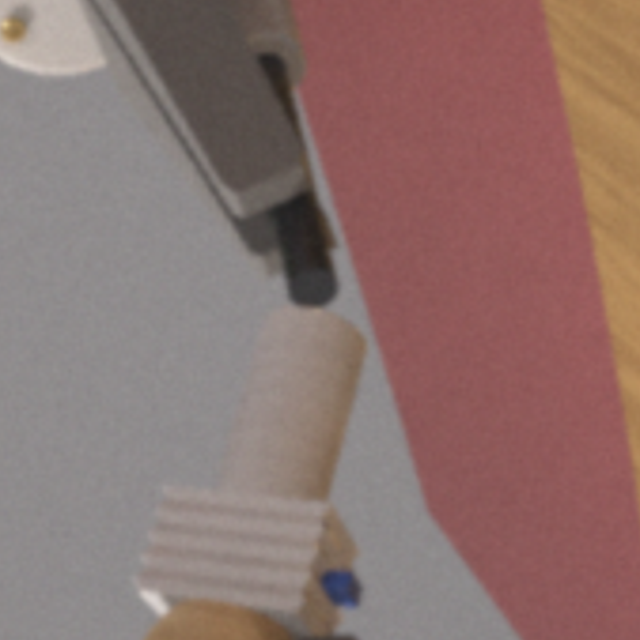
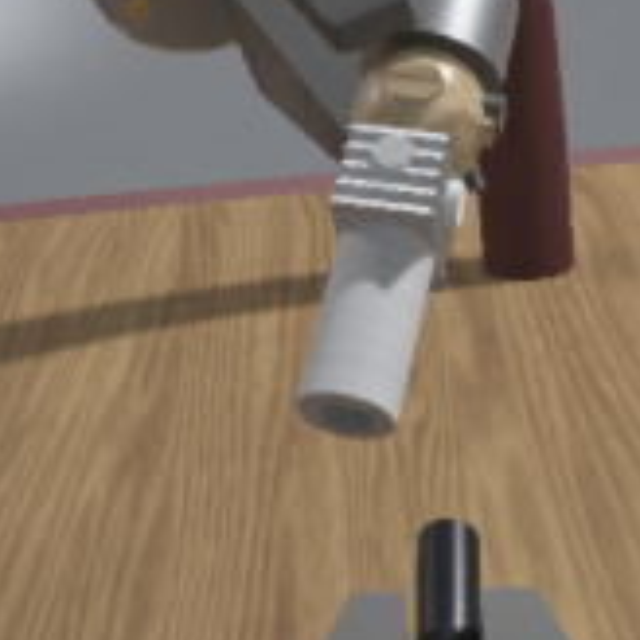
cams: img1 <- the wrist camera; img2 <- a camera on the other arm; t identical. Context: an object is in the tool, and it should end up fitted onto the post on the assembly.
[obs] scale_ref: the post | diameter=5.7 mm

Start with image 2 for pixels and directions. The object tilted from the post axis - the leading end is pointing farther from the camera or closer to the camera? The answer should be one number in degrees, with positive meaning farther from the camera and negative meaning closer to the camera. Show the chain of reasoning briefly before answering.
Leading end at (344, 418)
50 mm back along its center line: (441, 29)
If it were straight, that would be at (365, 163)
The difference has a component of 159.2 px closer to the camera
At about 7.3 px/mm, that's 159.2 / 7.3 = 21.8 mm
Its rear end leans asin(21.8 / 50) = 26° that way, so its leading end points farther from the camera
So: 26

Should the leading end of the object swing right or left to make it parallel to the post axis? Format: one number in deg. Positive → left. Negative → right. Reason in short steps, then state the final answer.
Leading end at (344, 418)
50 mm back along its center line: (441, 29)
If it were straight, that would be at (365, 163)
The difference has a component of 71.8 px right
At about 8.3 px/mm, that's 71.8 / 8.3 = 8.7 mm
Its rear end leans asin(8.7 / 50) = 10° that way, so its leading end points left
So: -10

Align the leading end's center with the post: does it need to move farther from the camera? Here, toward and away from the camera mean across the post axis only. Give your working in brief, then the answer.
Image 2: leading end at (344, 418), post at (448, 541)
Image 1: leading end at (315, 334), post at (313, 289)
Let g be the gap along the axis, d the offset away from image 2's camera, and s the offset to the right in image 2
s ≈ -10.3 mm
In image 2 it looks 12.3 mm out along the axis: 0.69 g - 0.72 d - 0.04 s = 12.3
In image 1 it looks -0.7 mm across the axis (right is positive): 0.98 d + 0.19 s = -0.7
Solving: g = 18.6 mm, d = 1.3 mm
So: No
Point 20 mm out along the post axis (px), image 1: (339, 417)
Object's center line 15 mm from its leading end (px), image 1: (277, 471)
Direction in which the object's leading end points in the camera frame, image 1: [0.29, -0.84, 0.46]
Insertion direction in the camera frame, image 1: [-0.05, -0.65, 0.76]
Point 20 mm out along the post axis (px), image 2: (448, 402)
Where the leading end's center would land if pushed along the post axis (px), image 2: (334, 547)
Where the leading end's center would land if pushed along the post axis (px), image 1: (291, 218)

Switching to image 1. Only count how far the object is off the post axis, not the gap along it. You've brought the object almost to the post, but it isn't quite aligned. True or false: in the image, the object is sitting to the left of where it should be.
True

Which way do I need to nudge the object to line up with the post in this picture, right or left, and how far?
Right, 0.7 mm
